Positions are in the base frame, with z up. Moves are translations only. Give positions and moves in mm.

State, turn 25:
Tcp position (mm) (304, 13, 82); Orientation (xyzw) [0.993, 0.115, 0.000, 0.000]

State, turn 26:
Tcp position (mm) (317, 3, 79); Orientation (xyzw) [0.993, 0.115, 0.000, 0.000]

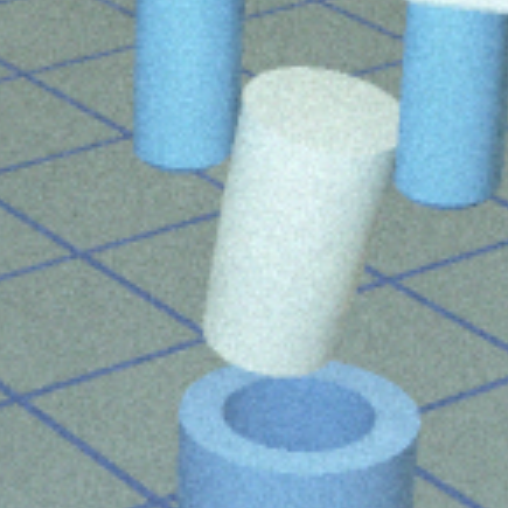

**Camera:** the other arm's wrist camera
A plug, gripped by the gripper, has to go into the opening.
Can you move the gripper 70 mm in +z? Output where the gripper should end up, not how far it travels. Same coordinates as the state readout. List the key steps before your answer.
Now at (317, 3, 79)
Move by (0, 0, 70)
x: 317 + 0 = 317
y: 3 + 0 = 3
z: 79 + 70 = 149
=> (317, 3, 149)
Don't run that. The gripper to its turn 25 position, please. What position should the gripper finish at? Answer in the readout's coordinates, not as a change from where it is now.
(304, 13, 82)
